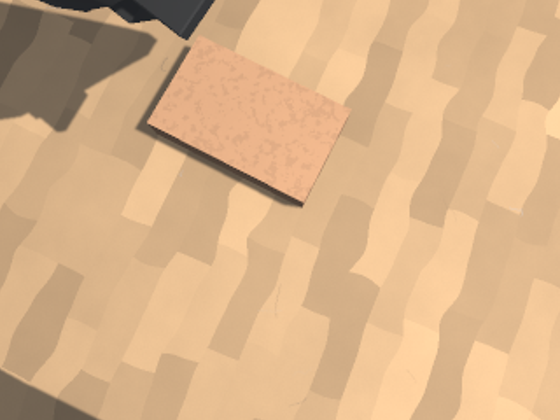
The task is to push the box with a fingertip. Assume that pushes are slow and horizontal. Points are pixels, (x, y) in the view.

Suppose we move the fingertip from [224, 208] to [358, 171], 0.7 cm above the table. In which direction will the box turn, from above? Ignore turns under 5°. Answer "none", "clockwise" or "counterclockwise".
counterclockwise
